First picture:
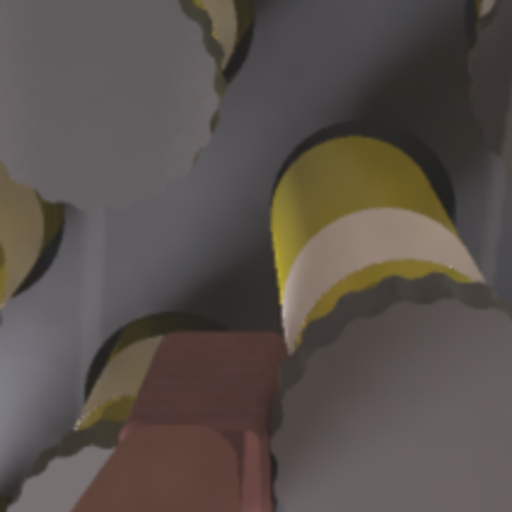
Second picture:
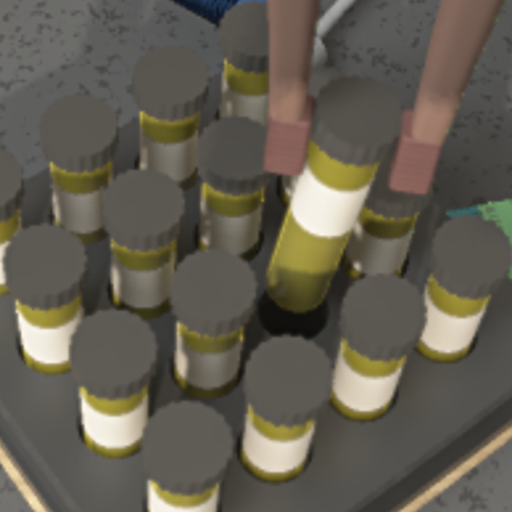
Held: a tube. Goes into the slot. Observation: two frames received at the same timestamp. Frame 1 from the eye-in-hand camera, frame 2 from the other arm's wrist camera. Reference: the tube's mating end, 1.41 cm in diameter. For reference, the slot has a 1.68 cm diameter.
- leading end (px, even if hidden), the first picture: [353, 215]
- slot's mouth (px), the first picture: [363, 211]
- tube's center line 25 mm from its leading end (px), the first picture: [376, 285]
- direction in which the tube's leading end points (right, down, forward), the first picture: [-0.12, -0.21, 0.97]
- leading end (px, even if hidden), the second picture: [294, 287]
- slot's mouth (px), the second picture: [293, 310]
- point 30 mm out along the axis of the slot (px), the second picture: [306, 240]
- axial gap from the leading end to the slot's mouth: 7.9 mm
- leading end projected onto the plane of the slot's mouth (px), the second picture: [291, 304]
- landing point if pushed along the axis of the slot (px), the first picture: [356, 194]
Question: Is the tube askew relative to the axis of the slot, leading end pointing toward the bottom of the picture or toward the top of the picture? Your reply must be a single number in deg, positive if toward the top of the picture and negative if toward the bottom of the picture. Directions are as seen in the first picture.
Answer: -2
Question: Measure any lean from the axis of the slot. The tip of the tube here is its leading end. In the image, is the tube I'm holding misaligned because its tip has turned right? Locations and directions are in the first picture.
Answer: No
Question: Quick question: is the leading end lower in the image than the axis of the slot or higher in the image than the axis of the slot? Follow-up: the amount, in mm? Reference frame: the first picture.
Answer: 1.5 mm higher
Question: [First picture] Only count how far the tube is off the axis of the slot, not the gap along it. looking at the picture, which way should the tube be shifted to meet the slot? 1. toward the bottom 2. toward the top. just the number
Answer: 1
